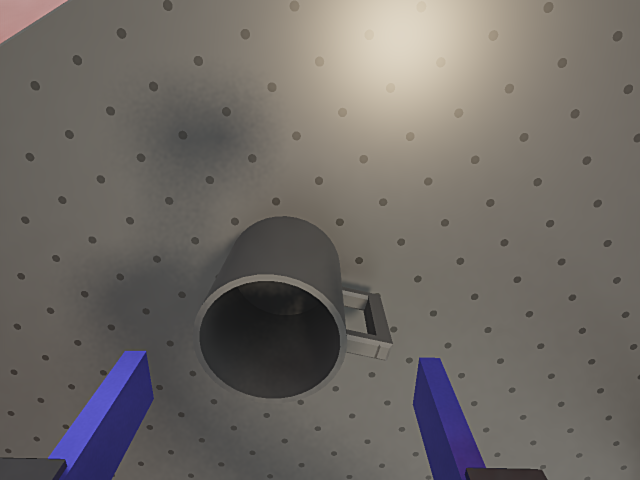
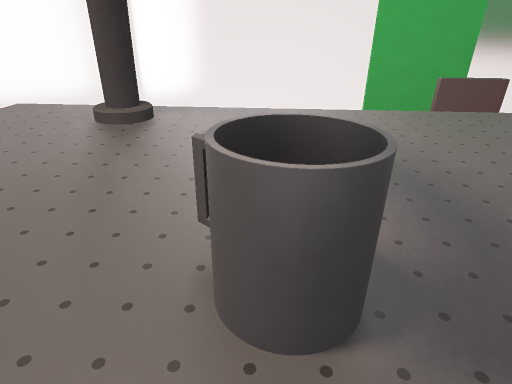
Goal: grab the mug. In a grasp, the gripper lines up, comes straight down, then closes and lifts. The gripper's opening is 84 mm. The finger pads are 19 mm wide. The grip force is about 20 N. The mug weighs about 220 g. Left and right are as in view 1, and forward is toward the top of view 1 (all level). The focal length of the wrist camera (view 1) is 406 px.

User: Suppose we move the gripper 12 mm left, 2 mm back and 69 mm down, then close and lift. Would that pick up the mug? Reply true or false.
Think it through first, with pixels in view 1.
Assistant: Open fingertips: (183, 278) and (359, 282)
Their height above the table: 94 mm
Way in: clear.
Between the pads: nothing. They close 4 mm short of it.
Answer: false
